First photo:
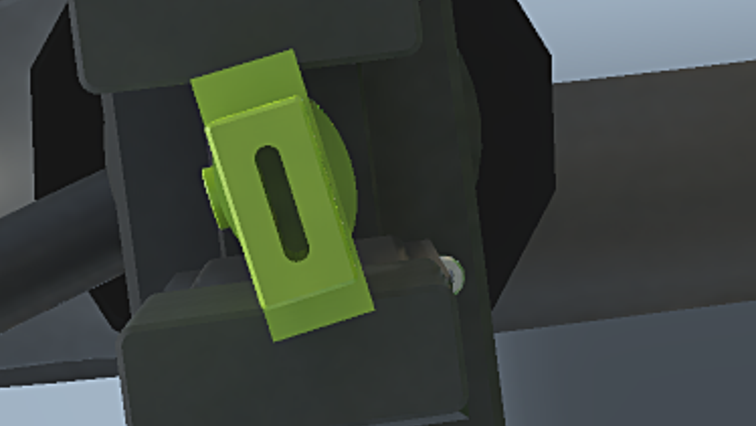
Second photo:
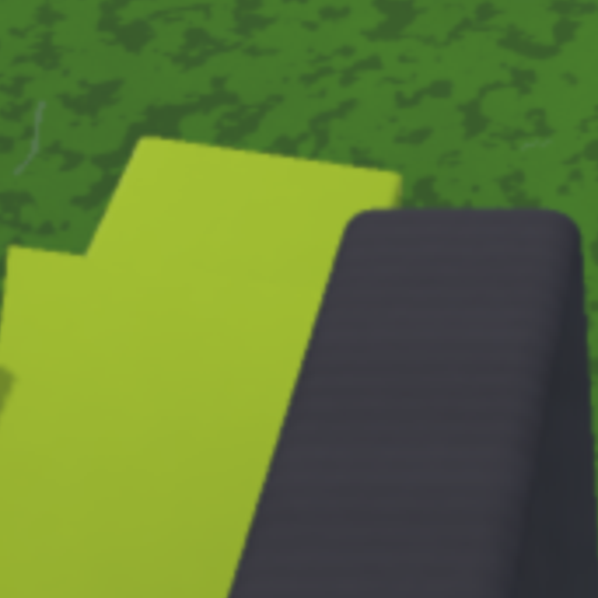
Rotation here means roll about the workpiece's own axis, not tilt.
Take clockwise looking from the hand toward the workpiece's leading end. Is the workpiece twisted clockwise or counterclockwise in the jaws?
clockwise
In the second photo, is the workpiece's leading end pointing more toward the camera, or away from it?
away
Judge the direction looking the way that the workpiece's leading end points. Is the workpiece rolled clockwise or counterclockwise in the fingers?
clockwise
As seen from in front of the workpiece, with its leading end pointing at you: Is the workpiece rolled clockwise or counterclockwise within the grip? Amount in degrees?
10° counterclockwise
